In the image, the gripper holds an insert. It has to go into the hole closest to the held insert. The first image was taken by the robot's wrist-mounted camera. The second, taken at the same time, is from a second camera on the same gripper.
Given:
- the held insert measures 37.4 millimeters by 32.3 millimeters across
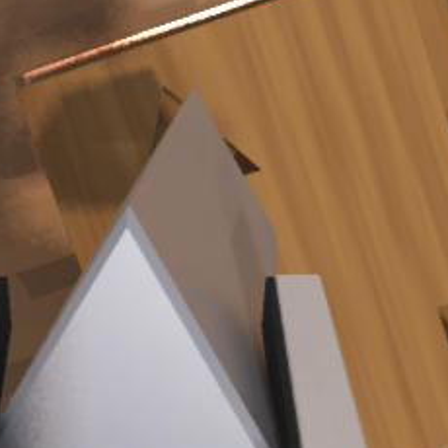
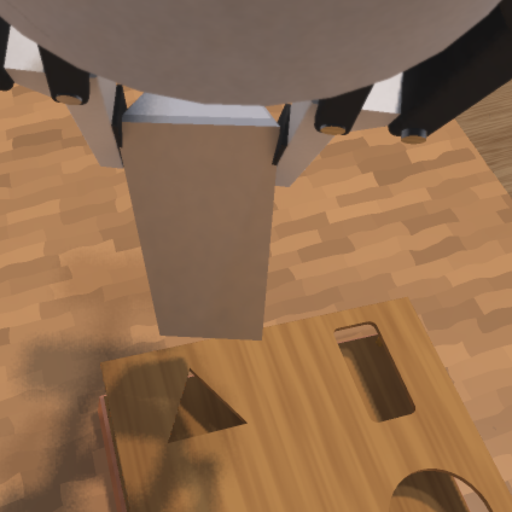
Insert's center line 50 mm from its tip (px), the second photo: (208, 238)
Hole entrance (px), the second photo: (202, 410)
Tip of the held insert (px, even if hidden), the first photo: (192, 181)
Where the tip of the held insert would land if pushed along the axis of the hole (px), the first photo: (179, 135)

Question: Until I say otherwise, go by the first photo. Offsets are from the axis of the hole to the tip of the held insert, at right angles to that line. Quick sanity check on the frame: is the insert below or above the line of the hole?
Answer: Above

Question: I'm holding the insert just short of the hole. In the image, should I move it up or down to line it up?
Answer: down

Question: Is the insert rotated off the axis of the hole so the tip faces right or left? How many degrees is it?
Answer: Right, 7 degrees
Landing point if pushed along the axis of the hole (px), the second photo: (197, 397)
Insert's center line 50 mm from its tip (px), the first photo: (173, 242)
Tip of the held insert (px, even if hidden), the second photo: (212, 313)
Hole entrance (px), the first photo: (188, 156)
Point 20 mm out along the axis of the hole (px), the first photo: (191, 166)

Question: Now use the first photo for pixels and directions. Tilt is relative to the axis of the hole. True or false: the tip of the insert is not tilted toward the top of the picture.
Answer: False

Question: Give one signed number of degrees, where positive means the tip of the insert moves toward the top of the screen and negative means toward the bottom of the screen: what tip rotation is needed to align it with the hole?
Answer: -2
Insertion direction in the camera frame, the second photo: [-0.09, 0.58, 0.81]
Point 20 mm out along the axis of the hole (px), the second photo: (205, 393)

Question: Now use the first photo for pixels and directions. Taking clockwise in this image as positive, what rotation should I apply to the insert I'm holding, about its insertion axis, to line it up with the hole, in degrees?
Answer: -20°

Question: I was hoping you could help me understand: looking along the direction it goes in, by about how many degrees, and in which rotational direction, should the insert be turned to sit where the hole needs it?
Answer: 20° counterclockwise

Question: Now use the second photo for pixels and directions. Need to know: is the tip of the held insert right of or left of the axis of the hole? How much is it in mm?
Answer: Left, 3.6 mm

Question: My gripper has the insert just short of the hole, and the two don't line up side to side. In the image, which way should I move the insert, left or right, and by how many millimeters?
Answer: Right, 3.6 mm
